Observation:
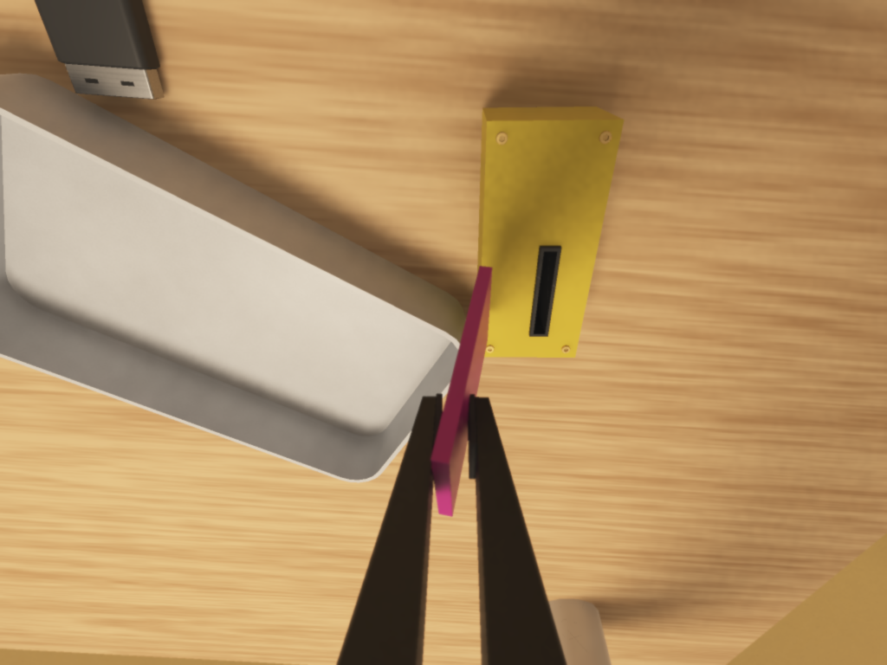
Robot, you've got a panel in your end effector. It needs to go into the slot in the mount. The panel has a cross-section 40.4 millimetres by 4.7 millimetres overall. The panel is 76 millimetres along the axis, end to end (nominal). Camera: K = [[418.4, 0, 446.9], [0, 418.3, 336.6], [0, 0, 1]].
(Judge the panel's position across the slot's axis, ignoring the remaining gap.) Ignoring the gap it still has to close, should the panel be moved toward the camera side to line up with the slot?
No

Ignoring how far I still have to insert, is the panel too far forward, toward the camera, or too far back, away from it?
It's too far forward.

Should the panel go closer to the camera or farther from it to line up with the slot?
Farther

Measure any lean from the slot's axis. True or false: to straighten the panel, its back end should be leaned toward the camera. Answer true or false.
true

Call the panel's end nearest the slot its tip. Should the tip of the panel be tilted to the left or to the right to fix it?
The tip should be tilted to the left.

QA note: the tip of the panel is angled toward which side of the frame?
Right

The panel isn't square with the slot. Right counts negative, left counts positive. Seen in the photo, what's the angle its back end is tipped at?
14°

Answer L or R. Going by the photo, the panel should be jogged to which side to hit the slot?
R

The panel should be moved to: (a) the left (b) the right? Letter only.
b
